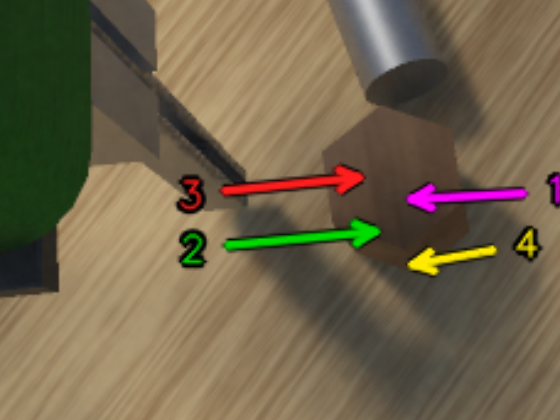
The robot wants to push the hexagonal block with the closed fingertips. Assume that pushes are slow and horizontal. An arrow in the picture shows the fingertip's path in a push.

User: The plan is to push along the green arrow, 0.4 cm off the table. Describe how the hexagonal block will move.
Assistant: It slides, and turns counterclockwise by about 10° (seen from above).

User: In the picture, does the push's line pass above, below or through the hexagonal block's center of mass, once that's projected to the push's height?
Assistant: Below it

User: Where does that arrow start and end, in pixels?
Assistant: From (228, 245) to (375, 231)
